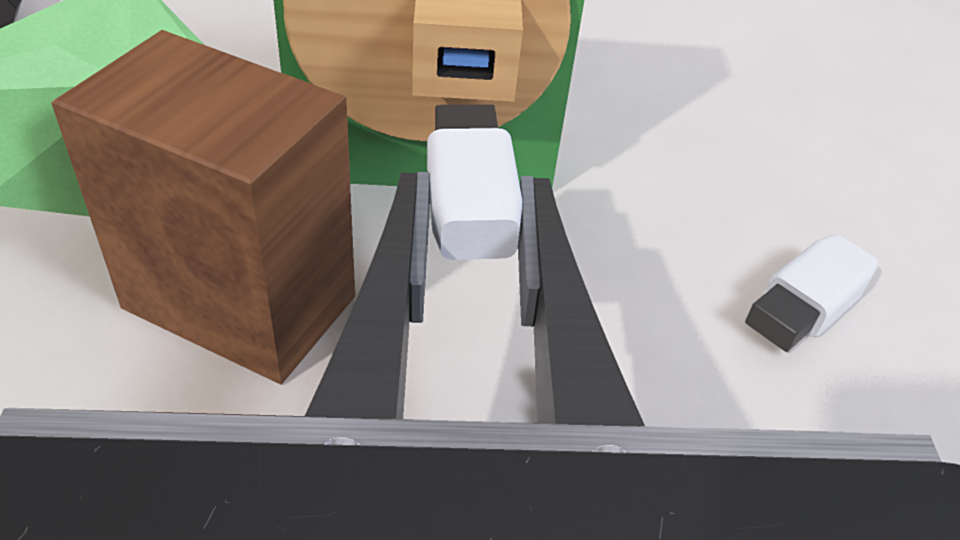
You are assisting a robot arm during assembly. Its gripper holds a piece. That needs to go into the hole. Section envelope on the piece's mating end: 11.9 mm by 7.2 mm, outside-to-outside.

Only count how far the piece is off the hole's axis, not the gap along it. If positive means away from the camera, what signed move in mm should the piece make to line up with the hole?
-2.4 mm

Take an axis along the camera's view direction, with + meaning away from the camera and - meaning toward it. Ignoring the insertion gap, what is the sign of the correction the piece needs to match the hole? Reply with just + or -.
-

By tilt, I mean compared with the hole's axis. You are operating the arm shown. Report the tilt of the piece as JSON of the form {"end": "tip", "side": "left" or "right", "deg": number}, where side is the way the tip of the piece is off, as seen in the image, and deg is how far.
{"end": "tip", "side": "left", "deg": 5}

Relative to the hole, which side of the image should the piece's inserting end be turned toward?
Right

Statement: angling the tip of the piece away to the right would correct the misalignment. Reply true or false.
true
